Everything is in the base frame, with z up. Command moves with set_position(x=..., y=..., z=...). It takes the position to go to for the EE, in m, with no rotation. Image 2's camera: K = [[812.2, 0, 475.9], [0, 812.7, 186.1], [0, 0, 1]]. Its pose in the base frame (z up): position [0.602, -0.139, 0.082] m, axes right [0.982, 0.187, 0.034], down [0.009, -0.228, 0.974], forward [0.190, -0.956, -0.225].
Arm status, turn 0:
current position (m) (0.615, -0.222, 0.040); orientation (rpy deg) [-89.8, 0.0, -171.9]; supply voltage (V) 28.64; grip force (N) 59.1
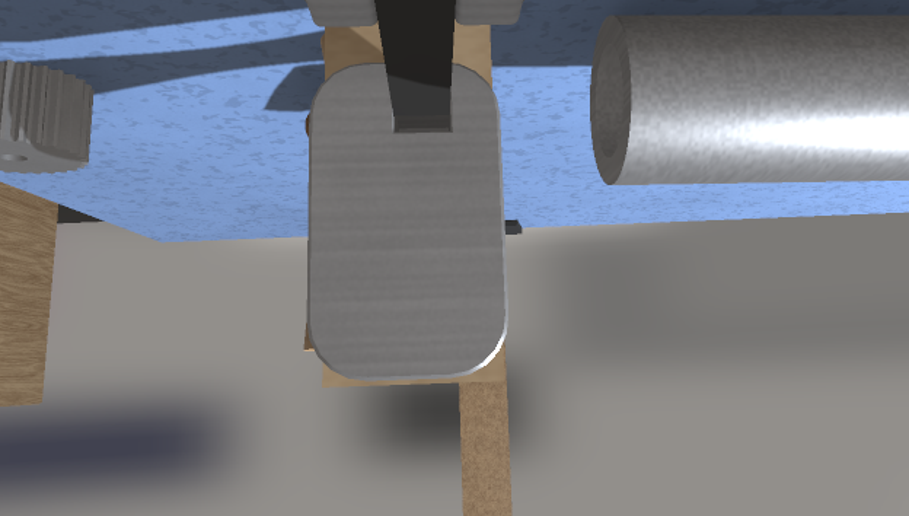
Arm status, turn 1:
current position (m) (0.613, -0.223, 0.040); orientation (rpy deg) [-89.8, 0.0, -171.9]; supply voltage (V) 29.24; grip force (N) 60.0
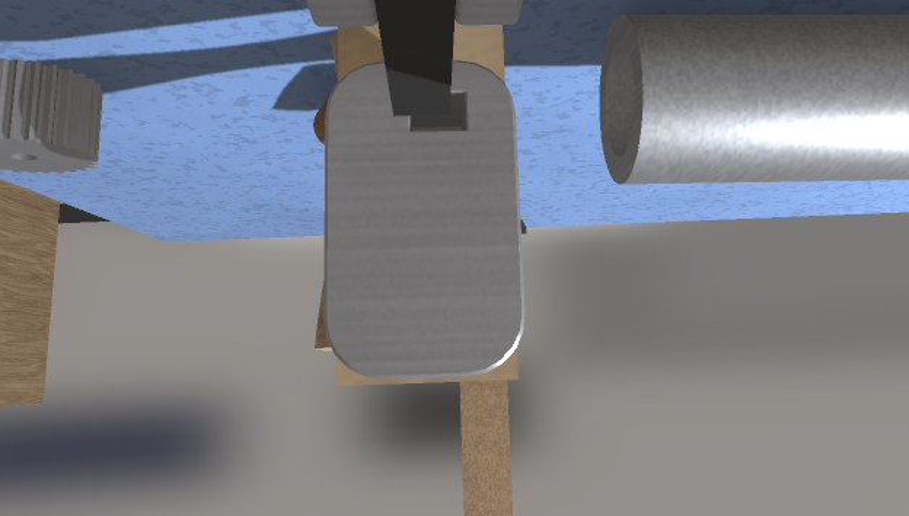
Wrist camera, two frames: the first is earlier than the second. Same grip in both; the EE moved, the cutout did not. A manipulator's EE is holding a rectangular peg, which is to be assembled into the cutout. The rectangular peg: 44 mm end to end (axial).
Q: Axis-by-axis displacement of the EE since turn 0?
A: (-0.002, -0.001, 0.000)

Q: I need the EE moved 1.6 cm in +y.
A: set_position(x=0.613, y=-0.207, z=0.040)
